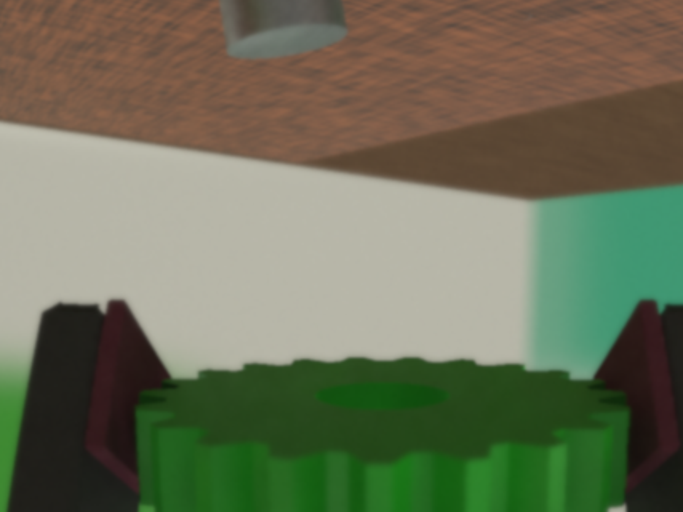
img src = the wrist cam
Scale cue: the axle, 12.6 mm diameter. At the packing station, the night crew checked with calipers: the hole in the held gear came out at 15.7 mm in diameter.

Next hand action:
Swing the held gear's tail end 10 degrees to the right, pivoting on its leading end. Move the held gear 3.5 mm to the left and 12.0 mm toward the viewer. Then push it straight on.
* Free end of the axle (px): [287, 42]
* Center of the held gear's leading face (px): [382, 395]
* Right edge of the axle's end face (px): [347, 32]
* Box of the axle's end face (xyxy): [227, 24, 347, 58]
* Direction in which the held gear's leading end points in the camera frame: [0.00, -1.00, 0.05]
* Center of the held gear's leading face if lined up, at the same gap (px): [355, 424]
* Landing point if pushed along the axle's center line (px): [322, 60]
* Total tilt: 10 degrees
